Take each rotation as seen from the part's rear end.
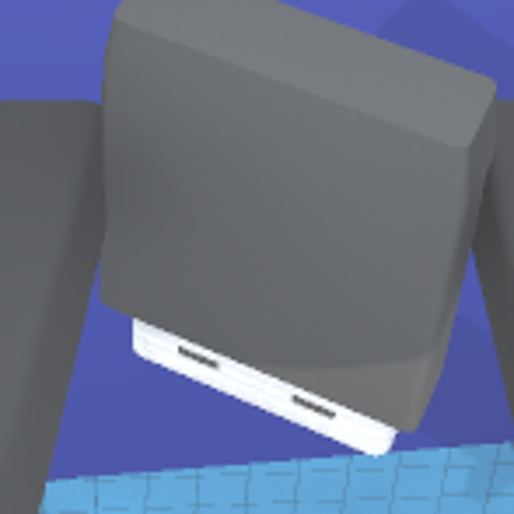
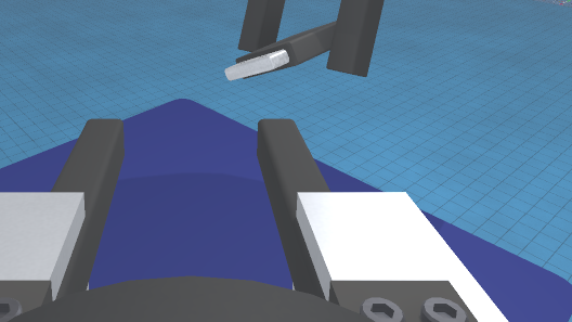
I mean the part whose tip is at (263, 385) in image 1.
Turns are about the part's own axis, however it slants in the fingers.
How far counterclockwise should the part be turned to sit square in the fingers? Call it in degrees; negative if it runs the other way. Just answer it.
23.5
